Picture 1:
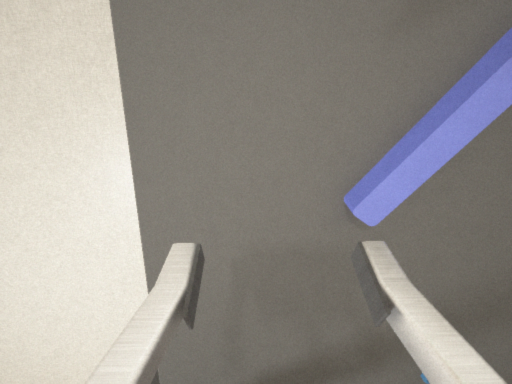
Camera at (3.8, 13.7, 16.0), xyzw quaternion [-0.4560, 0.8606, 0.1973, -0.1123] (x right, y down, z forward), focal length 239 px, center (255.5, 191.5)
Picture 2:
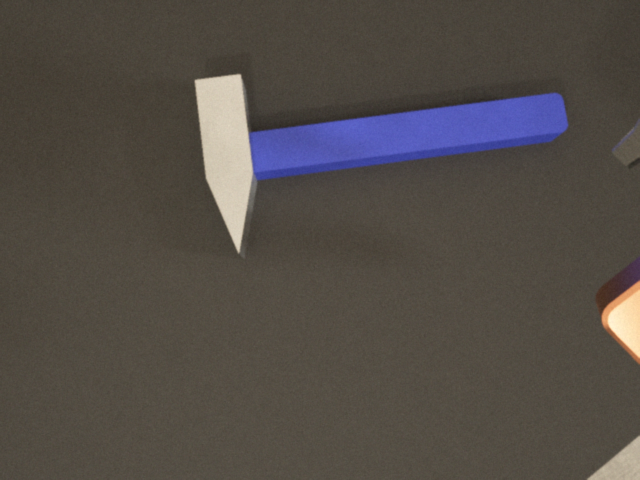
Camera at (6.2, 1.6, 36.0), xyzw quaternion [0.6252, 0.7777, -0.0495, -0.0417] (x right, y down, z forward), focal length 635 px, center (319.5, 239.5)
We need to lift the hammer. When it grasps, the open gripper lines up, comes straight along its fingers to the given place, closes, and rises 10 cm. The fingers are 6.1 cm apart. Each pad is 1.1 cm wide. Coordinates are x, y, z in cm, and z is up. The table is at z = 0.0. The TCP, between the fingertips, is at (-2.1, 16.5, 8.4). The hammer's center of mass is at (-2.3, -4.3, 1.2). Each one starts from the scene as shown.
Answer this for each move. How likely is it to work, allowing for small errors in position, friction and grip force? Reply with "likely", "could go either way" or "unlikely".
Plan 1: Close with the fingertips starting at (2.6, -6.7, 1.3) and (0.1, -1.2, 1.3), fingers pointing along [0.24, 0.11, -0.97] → could go either way
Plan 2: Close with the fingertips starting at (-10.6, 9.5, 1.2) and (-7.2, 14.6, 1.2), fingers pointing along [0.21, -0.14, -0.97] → unlikely
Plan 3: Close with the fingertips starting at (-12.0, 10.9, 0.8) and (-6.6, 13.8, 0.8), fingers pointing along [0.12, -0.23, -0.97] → unlikely
